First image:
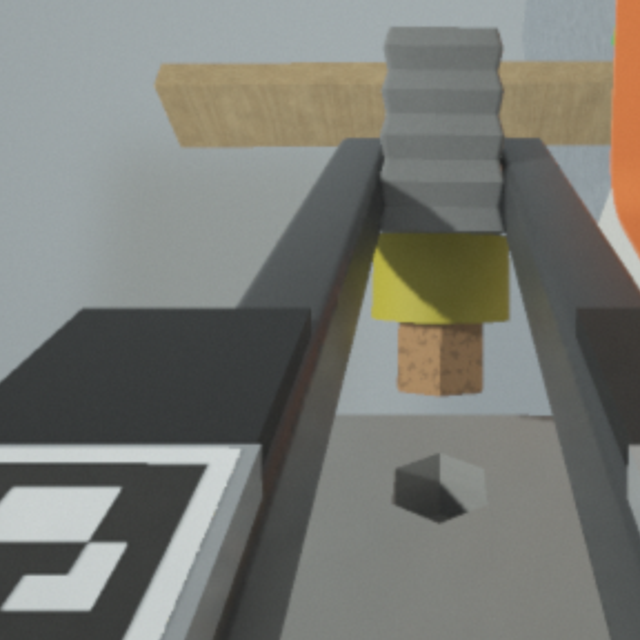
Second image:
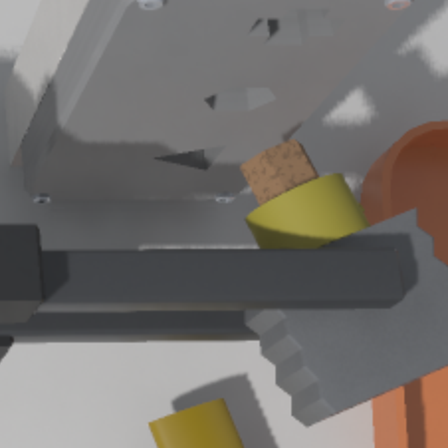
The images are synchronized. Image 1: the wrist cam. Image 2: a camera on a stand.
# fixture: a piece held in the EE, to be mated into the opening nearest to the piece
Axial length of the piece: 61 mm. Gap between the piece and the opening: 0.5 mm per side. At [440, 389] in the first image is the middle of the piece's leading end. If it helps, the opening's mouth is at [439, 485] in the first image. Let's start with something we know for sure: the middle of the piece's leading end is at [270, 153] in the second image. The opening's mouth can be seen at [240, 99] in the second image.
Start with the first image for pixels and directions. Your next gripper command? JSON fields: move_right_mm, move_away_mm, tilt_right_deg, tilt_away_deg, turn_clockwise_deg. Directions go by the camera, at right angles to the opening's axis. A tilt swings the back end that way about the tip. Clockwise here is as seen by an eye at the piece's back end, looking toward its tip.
{"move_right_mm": -0.2, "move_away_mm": -5.5, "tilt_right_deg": -1, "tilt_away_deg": -21, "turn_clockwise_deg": 0}
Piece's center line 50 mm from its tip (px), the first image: [442, 110]
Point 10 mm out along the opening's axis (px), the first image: [439, 429]
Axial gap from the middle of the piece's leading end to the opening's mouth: 14.2 mm
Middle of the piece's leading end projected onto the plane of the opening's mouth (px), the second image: [262, 99]
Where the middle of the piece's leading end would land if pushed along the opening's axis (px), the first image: [440, 465]

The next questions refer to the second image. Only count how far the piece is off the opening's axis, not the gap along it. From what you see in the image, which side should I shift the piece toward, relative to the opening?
The left

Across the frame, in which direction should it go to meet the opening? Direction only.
left
